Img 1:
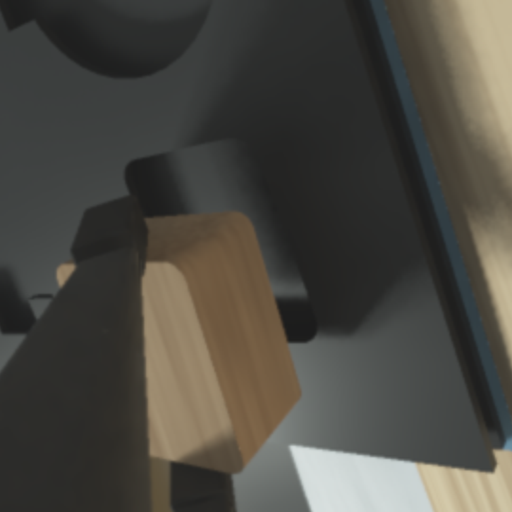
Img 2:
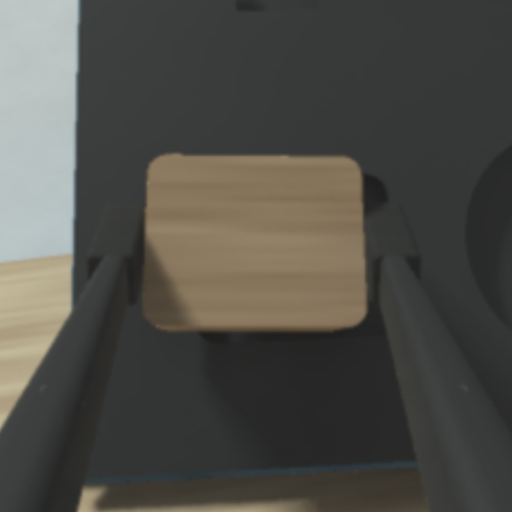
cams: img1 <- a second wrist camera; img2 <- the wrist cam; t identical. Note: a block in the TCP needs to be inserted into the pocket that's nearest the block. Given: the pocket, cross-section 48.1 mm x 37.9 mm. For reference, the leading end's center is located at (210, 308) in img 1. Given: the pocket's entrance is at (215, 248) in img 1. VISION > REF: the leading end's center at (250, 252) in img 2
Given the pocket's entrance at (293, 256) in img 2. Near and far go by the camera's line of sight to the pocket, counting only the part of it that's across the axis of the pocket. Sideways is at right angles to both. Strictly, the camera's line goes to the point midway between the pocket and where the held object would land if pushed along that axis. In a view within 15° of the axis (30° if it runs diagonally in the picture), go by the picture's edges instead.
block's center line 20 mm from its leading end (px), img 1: (156, 355)
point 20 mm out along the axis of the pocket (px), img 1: (164, 292)
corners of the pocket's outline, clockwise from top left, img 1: (117, 163), (249, 133), (324, 344), (187, 340)
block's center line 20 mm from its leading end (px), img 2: (254, 240)
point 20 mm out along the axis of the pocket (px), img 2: (298, 244)
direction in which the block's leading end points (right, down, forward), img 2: [-0.05, 0.33, 0.94]
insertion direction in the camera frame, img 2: [-0.01, 0.33, 0.94]
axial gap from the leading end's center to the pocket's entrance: 8.2 mm
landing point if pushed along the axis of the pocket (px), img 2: (250, 256)
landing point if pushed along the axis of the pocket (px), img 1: (229, 289)
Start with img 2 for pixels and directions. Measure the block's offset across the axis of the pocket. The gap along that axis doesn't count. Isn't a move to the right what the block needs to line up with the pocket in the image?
Yes
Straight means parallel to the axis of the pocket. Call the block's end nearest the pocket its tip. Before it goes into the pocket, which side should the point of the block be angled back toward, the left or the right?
It should be angled back toward the right.
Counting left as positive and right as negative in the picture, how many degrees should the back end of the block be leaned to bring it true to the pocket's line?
2°
